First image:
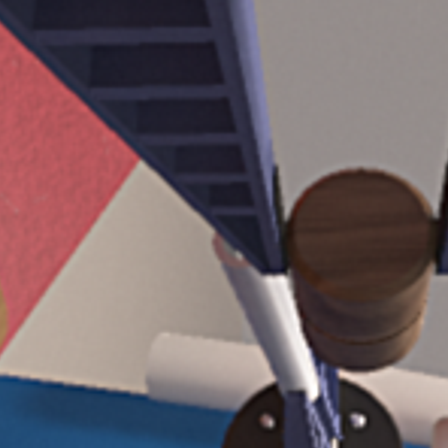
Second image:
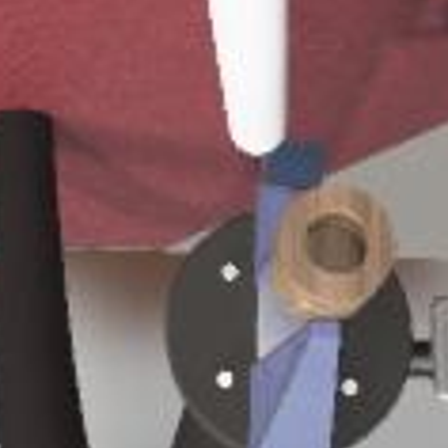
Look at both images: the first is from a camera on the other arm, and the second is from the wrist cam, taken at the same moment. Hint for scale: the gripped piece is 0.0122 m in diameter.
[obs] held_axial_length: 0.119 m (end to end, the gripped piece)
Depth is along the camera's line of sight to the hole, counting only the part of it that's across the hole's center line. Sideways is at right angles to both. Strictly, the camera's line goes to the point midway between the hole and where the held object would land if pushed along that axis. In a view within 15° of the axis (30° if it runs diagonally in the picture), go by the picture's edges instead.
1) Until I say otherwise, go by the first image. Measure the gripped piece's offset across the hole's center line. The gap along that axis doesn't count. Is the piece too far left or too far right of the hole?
left
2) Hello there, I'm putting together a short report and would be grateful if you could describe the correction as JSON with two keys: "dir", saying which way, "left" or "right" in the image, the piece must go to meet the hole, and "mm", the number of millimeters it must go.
{"dir": "right", "mm": 21.6}
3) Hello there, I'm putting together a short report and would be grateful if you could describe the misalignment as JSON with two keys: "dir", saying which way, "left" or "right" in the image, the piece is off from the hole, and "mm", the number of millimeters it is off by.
{"dir": "left", "mm": 21.6}
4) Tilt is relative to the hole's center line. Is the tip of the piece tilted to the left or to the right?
The tip is tilted to the left.
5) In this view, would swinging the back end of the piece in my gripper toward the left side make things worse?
No
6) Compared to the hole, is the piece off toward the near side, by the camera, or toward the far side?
Toward the far side, 20.3 mm.
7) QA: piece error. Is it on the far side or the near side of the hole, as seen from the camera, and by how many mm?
Far side, 20.3 mm
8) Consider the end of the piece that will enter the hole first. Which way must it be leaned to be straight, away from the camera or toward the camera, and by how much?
Away from the camera, 4°
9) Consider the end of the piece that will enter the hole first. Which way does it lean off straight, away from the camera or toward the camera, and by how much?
Toward the camera, 4°
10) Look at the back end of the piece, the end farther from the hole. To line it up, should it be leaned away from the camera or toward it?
Toward it
